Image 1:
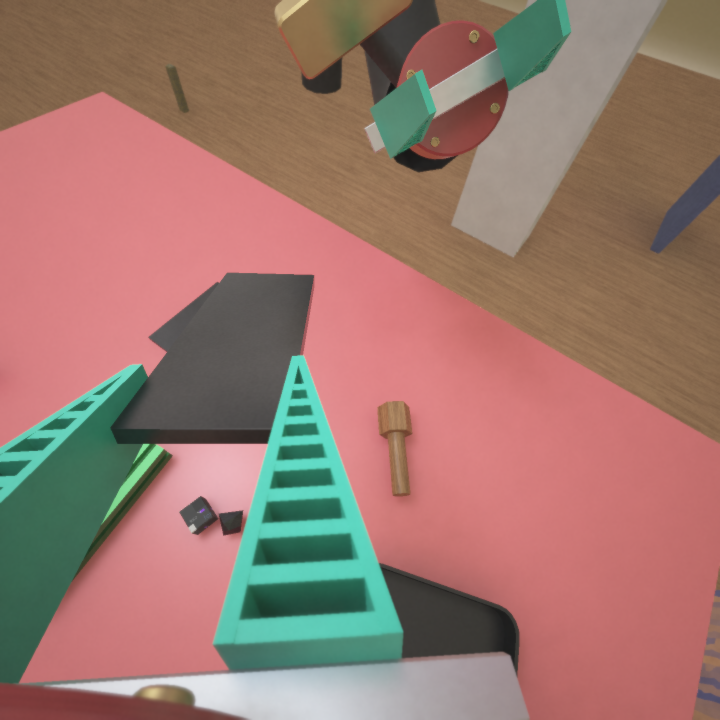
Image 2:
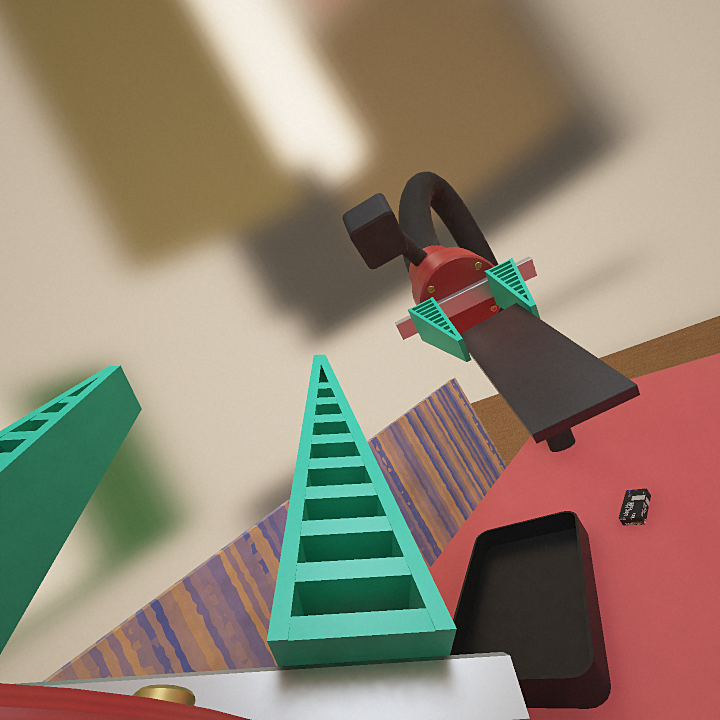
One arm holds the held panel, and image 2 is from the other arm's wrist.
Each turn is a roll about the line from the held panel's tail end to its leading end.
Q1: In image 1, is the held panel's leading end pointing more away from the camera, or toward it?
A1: away

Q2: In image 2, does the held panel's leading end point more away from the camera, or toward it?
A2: toward

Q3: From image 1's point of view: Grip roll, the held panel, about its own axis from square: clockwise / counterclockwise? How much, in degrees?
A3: 5° clockwise

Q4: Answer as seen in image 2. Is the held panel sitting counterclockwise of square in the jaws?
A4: yes

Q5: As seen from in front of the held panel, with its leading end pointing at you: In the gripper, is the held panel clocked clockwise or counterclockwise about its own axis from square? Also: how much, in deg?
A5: 5° counterclockwise

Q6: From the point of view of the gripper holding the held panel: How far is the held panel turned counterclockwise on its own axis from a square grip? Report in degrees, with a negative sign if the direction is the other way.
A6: -5
